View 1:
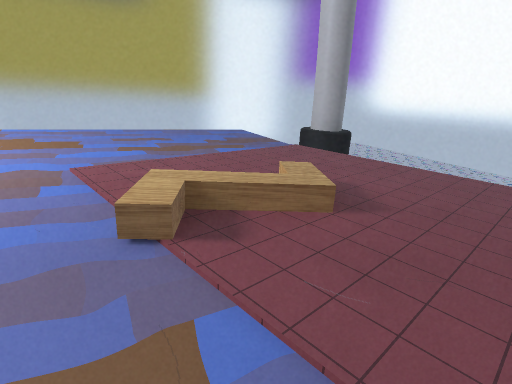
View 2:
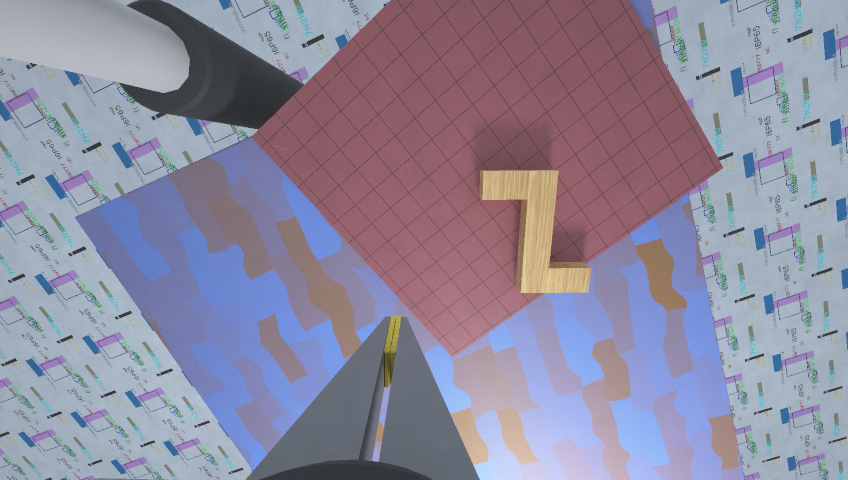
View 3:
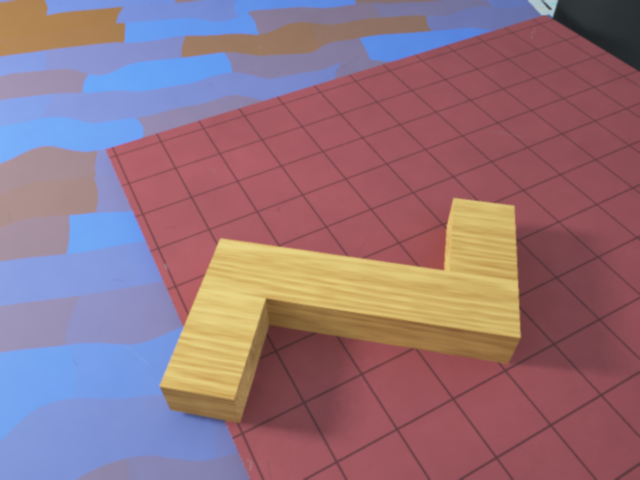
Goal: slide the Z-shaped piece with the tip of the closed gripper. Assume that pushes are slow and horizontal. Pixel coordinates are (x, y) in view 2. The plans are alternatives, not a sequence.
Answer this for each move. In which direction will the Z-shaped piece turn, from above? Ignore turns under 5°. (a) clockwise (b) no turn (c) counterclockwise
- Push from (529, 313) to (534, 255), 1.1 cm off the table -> b
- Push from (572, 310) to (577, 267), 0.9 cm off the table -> c
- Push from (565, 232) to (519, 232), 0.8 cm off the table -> b
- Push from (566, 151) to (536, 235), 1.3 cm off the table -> c
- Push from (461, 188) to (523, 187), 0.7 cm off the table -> a
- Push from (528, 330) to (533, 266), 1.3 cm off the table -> b
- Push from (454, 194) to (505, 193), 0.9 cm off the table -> a
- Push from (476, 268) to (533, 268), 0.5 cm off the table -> c
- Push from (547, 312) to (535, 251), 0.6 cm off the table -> b
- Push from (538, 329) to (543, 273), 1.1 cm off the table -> b
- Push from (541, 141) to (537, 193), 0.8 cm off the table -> b
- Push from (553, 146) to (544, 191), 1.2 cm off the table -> b
